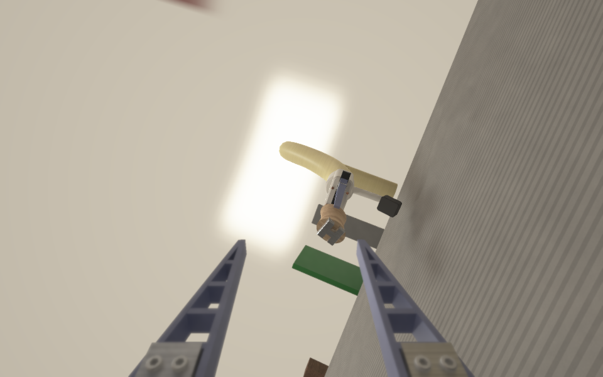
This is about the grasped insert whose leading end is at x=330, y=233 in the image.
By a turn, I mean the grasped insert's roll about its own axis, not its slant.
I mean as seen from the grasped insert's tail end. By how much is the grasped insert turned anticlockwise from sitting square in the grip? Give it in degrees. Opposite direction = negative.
19
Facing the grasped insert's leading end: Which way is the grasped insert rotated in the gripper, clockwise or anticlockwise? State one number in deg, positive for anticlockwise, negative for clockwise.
-19
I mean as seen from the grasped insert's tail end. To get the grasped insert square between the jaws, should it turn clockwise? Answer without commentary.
yes
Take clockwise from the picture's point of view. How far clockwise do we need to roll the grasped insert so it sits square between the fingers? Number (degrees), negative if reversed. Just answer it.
-19
